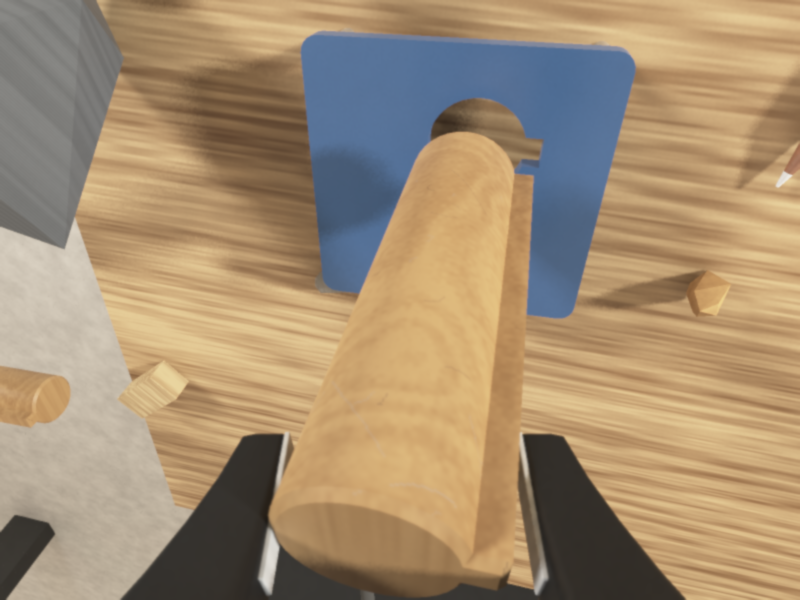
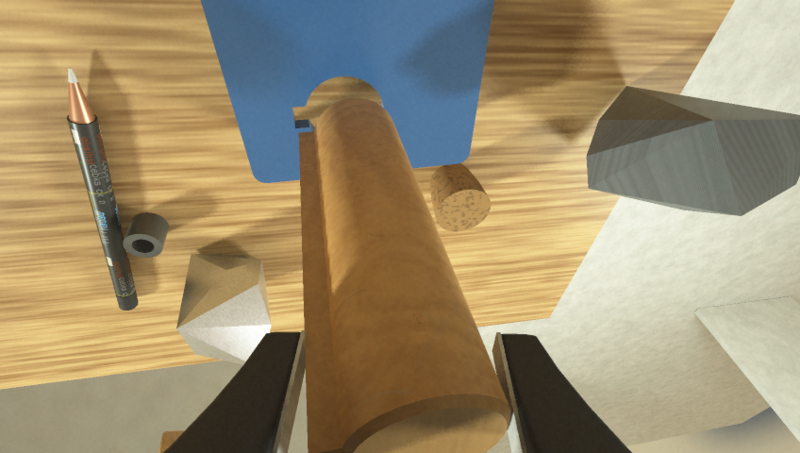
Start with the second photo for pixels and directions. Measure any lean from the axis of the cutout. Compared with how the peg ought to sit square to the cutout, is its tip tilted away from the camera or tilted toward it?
Away from the camera

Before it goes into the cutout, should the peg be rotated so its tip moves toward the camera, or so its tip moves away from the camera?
It should be rotated so its tip moves toward the camera.

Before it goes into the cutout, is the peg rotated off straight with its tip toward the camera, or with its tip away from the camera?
It's rotated with its tip away from the camera.

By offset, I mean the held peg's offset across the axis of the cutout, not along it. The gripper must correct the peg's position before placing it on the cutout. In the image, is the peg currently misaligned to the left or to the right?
To the right

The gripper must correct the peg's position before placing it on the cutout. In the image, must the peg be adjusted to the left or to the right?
To the left

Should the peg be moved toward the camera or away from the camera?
away from the camera

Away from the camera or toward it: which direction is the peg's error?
Toward the camera.
